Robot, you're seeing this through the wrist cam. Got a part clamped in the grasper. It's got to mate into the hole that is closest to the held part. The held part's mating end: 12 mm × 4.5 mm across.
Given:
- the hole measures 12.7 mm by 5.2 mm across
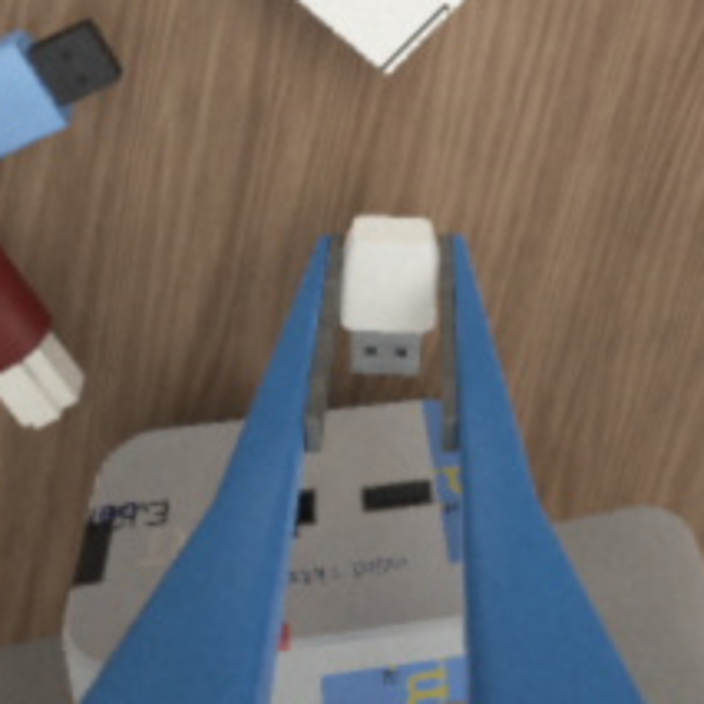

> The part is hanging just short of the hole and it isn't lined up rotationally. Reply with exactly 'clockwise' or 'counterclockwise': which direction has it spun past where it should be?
clockwise

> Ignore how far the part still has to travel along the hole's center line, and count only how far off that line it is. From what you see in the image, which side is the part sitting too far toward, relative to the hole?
The left

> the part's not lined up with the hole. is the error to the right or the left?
to the left

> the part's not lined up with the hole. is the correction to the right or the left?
to the right

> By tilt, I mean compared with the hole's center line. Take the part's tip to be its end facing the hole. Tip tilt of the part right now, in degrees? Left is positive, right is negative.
+4°

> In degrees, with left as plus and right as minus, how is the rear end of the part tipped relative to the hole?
-4°

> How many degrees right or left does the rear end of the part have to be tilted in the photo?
4° left.

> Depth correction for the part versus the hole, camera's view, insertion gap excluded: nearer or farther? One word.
nearer

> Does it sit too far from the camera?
Yes.

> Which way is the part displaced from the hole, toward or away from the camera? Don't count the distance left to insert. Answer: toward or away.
away

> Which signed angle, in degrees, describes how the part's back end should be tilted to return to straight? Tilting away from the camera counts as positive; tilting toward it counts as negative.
+10°
